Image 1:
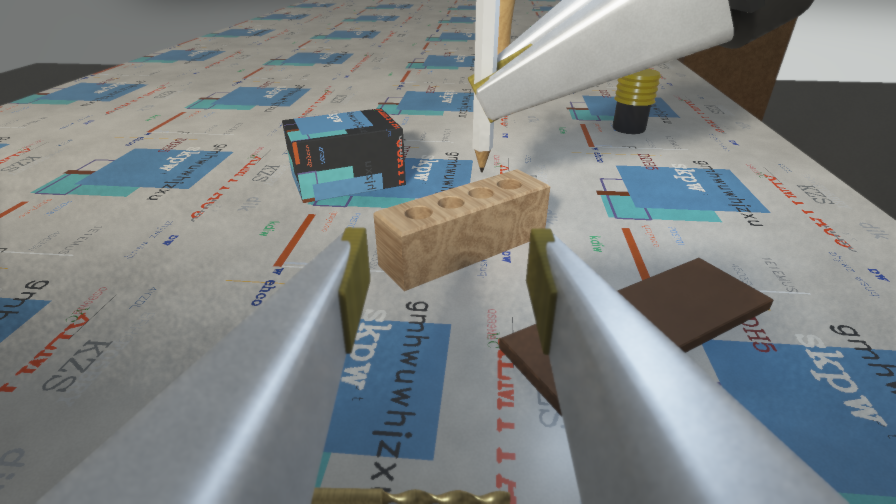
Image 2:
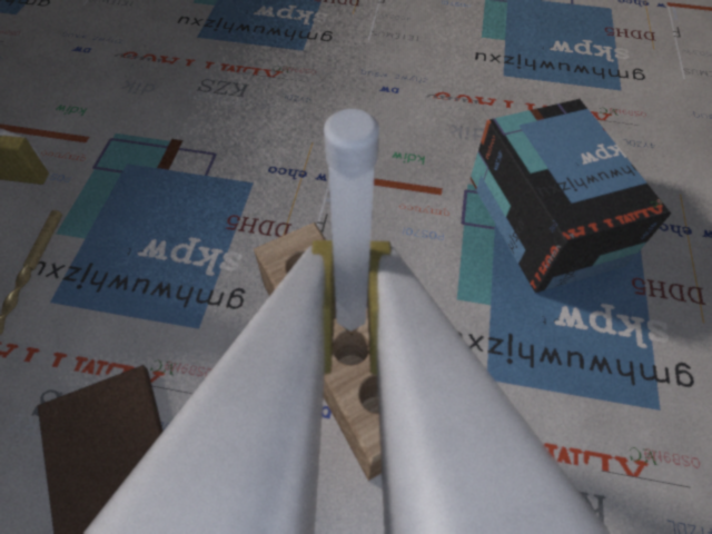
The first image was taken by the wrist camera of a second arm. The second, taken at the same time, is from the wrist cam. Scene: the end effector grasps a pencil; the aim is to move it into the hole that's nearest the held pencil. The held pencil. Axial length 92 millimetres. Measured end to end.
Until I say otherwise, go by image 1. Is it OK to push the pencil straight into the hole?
Yes. It's lined up and straight, so guide it straight in.
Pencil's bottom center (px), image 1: (481, 172)
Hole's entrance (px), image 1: (481, 192)
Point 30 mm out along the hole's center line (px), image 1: (483, 137)
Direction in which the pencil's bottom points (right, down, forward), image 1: [0.00, 0.84, 0.54]
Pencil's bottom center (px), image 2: (351, 333)
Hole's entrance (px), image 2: (351, 347)
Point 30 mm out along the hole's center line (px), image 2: (351, 308)
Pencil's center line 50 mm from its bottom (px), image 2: (351, 250)
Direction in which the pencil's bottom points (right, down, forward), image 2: [-0.01, 0.52, 0.85]
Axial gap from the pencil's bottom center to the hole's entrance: 11.4 mm
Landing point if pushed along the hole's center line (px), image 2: (351, 347)
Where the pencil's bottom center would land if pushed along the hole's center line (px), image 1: (481, 192)
